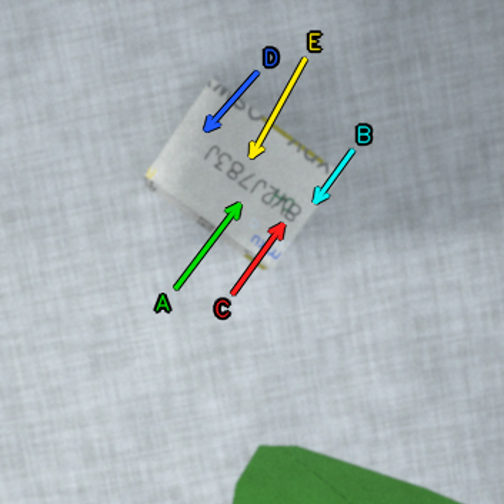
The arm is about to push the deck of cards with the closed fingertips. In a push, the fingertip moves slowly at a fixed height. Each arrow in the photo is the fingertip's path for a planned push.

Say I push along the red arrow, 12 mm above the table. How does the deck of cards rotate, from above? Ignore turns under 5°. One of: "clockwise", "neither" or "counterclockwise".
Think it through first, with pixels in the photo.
The push goes from (233, 293) to (282, 225).
In the photo, it goes mostly up.
The center of mass is at (238, 179).
The push's line passes right of the center of mass.
Pushing up, right of the center of mass, turns it counterclockwise.
Answer: counterclockwise
